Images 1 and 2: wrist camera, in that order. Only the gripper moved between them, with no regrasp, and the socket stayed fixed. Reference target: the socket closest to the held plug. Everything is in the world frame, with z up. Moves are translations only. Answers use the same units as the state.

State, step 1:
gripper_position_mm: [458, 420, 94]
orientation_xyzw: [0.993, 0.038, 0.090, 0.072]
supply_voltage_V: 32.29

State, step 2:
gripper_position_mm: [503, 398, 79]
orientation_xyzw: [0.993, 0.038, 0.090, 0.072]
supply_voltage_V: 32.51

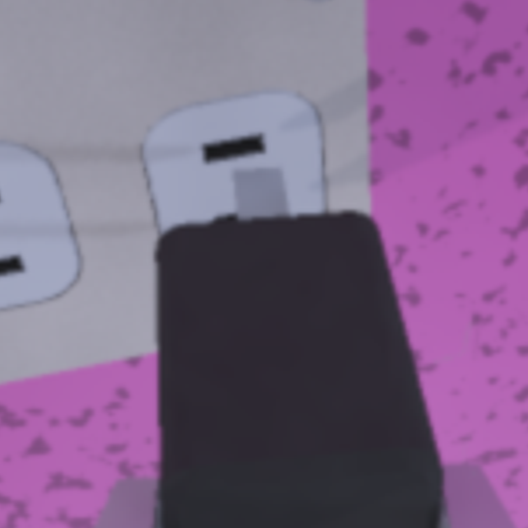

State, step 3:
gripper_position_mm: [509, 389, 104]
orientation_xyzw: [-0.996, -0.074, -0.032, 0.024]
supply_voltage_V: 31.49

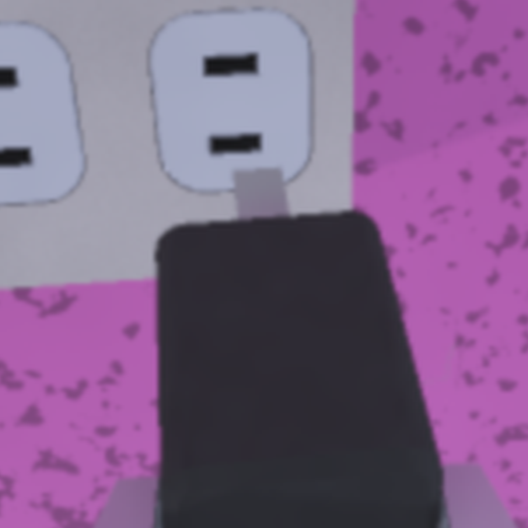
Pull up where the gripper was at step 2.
[503, 398, 79]
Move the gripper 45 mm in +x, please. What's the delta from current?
[45, 0, 0]
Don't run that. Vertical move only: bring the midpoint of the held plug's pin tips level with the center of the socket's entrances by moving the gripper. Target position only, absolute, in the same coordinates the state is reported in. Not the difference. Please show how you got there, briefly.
Now at [509, 389, 104]
Move by [0, 0, -29]
x: 509 + 0 = 509
y: 389 + 0 = 389
z: 104 - 29 = 75
Answer: [509, 389, 75]
